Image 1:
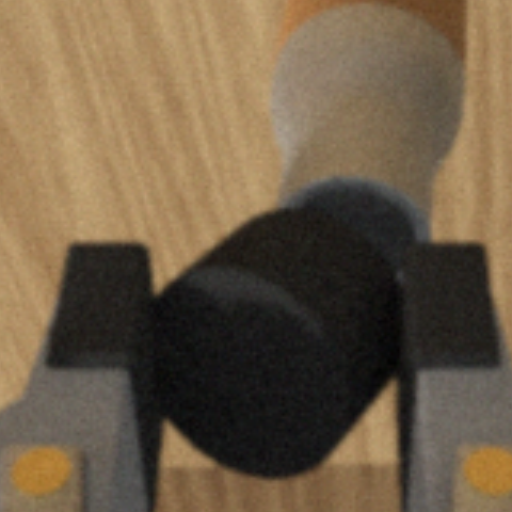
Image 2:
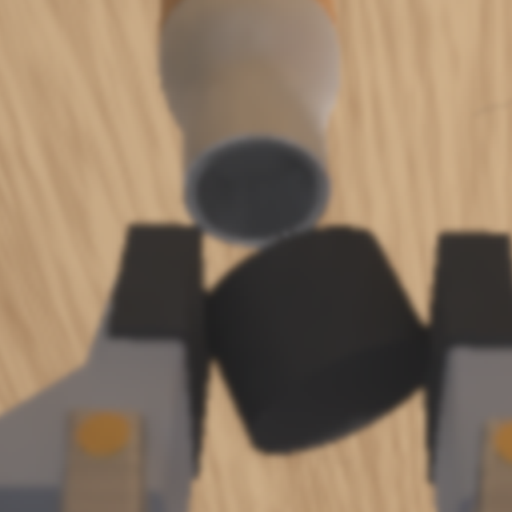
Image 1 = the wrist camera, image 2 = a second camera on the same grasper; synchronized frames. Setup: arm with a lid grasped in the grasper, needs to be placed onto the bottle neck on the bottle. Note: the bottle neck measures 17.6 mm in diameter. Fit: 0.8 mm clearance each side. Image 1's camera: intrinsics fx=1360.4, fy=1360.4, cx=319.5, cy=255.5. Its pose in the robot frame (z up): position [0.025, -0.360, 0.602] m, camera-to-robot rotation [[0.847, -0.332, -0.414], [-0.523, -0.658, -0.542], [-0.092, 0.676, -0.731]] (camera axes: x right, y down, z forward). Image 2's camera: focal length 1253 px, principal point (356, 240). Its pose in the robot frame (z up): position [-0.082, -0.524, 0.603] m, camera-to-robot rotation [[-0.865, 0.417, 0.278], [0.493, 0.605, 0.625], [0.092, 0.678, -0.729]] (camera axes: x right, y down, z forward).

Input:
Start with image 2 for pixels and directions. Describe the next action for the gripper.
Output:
Swing the lid's back end 20° left and 17° toward the camera, pivoting on its leading end. Shift the lid 3.0 mm left and 2.2 mm toward the camera. Then push it straight on.
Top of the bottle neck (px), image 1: (351, 239)
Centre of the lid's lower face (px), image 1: (311, 307)
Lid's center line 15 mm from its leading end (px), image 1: (241, 376)
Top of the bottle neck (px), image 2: (257, 195)
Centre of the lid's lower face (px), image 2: (289, 284)
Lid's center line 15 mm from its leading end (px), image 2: (346, 399)
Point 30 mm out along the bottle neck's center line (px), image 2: (267, 391)
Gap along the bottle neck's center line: 13.0 mm
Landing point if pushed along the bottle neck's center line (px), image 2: (283, 207)
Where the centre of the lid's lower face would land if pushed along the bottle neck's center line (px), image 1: (323, 223)
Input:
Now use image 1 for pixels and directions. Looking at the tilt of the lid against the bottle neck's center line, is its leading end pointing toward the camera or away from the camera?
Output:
Away
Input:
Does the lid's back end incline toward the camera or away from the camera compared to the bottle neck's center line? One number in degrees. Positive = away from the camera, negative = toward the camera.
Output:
-14
